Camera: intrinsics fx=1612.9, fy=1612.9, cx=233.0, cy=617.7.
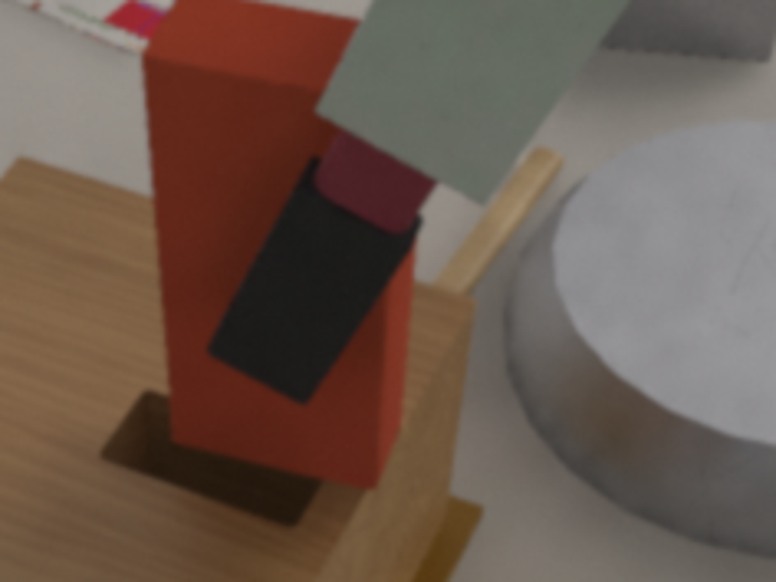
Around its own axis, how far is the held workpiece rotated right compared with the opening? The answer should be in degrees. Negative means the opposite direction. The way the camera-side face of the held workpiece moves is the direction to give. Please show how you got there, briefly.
Across its tip, its midline runs from (188, 408) to (389, 457)
Matched to the opening, that would run from (193, 400) to (384, 466)
So it's rolled about 7° right
Final answer: 7
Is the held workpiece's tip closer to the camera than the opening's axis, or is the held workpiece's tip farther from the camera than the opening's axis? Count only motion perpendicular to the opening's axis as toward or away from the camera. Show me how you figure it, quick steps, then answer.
Tip at (287, 432), opening at (217, 456)
Gap along the axis ≈ 1.5 mm
Pushed straight in, it lands at (287, 438)
Its miss has a component of 17.1 px farther from the camera
Scale that way ≈ 4.64 px/mm
Offset = 17.1 / 4.64 = 3.7 mm
Final answer: Farther
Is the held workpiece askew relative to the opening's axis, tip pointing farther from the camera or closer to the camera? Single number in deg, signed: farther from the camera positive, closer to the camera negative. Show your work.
If it were straight, the held workpiece would be seen about 42° from end-on
It's seen about 42° from end-on
Its upper end leans 42 - 42 = 0°
Final answer: 0
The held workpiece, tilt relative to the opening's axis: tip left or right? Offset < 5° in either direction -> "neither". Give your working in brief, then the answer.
Tip at (287, 432)
50 mm back along its center line: (287, 184)
If it were straight, that would be at (291, 185)
The difference has a component of 3.3 px left
At about 7.31 px/mm, that's 3.3 / 7.31 = 0.5 mm
Its upper end leans asin(0.5 / 50) = 1° that way, so its tip points right
Final answer: neither
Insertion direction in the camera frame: [0.02, 0.58, 0.81]
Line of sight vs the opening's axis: 41°
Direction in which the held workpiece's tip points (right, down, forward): [0.03, 0.58, 0.81]
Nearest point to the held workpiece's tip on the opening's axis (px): (217, 450)
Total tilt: 1°
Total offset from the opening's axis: 11.9 mm
